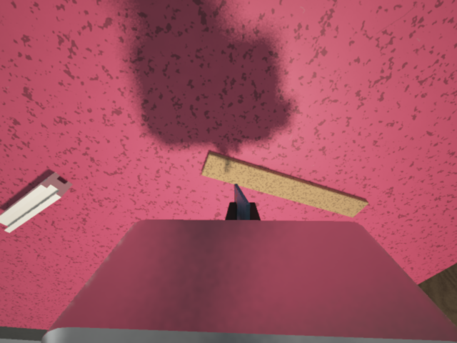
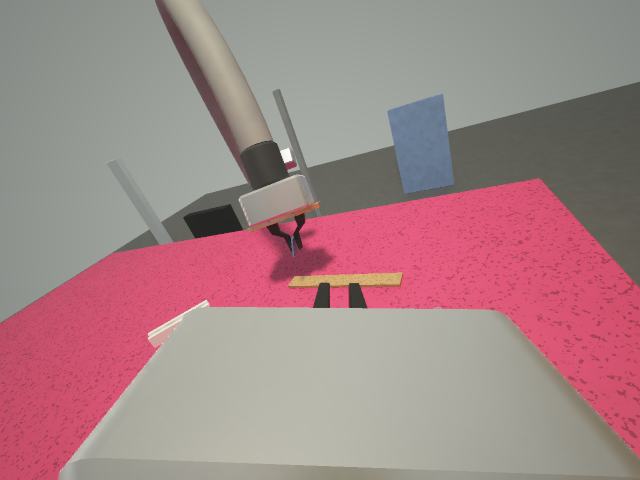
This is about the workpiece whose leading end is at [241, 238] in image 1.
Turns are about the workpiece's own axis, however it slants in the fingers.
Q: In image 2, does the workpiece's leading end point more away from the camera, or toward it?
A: Toward
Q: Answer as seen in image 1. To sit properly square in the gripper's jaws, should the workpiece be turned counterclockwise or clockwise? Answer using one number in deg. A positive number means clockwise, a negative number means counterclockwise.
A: +15.9
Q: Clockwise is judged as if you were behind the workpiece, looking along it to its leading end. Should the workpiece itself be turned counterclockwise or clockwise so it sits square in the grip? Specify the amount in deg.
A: Clockwise, 15.9°
